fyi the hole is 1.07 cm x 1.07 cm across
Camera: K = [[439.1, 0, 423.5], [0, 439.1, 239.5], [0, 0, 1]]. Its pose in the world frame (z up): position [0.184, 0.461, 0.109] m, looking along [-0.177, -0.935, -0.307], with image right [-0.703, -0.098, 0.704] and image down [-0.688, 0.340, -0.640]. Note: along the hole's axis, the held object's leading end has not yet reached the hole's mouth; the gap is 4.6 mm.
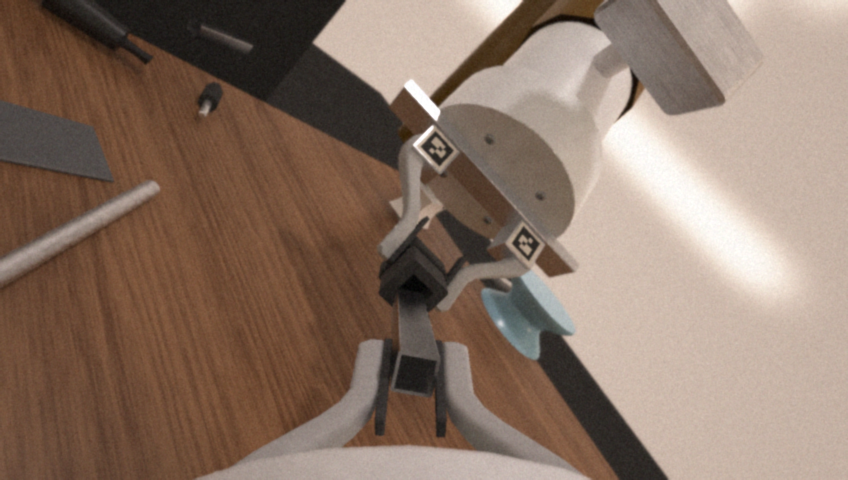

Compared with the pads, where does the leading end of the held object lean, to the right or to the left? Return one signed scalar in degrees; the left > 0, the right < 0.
+3.4

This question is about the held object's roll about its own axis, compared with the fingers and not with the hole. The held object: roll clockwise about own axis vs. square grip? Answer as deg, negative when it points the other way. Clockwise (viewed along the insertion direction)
+10.5

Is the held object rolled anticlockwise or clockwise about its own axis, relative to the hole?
anticlockwise

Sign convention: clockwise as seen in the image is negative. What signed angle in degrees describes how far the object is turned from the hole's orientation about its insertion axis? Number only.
33.3

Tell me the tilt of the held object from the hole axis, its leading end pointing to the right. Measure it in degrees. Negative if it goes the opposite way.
-2.1

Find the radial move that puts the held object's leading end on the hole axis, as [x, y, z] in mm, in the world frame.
[0.2, -0.7, 3.4]

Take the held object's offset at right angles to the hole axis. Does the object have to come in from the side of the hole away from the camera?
Yes

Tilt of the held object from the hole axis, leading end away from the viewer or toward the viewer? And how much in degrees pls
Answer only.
4.5 degrees away

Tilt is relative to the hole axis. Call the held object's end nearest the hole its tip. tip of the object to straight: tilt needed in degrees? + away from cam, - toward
-4.5°

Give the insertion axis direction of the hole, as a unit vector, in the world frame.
[0.00, -0.98, -0.19]

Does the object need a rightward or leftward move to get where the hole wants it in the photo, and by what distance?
Rightward, 2.4 mm

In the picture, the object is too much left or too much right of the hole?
Too much left

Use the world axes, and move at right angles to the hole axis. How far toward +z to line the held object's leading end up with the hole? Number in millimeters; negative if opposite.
+3.4

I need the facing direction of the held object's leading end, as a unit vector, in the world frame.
[-0.03, -0.96, -0.27]
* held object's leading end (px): [407, 304]
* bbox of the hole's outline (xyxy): [393, 273, 433, 312]
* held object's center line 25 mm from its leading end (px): [409, 327]
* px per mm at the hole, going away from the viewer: 2.6
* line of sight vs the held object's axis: 16.3 degrees
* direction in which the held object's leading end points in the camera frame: [-0.07, -0.14, 0.99]
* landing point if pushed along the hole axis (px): [407, 299]
